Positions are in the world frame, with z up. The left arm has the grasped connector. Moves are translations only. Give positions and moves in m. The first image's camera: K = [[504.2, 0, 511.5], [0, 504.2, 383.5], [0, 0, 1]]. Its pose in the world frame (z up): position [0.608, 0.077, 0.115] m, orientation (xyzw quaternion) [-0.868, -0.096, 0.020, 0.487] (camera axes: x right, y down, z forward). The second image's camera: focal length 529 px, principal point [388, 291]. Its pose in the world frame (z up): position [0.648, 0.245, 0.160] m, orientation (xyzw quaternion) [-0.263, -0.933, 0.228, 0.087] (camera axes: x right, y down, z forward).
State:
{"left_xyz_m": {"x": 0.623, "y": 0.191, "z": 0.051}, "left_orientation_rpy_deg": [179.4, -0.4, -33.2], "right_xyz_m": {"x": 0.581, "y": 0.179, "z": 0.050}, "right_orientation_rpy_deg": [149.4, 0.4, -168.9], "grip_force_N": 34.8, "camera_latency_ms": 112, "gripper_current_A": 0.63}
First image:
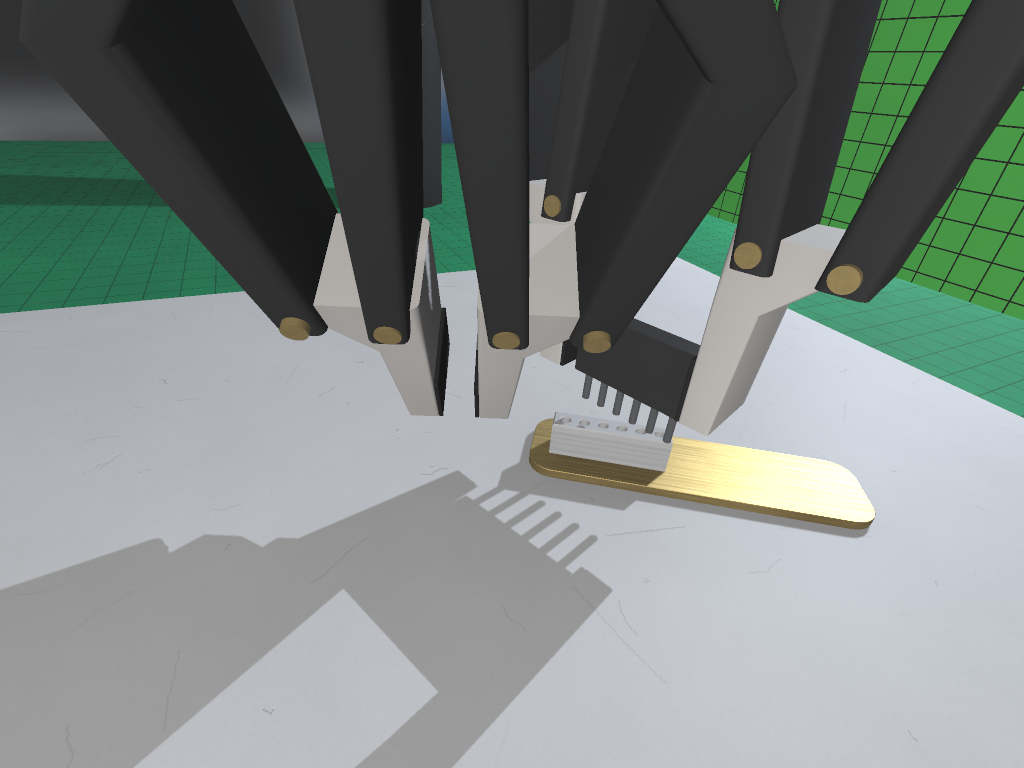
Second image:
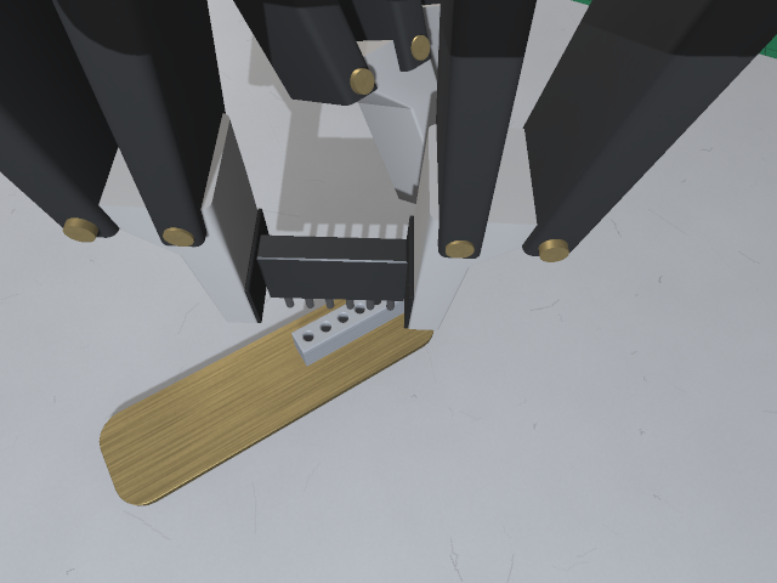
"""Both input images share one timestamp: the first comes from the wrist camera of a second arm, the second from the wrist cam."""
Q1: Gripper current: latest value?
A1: 0.63 A

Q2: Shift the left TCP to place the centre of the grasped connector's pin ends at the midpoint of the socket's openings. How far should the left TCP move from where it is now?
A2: {"x": -0.002, "y": 0.001, "z": -0.004}
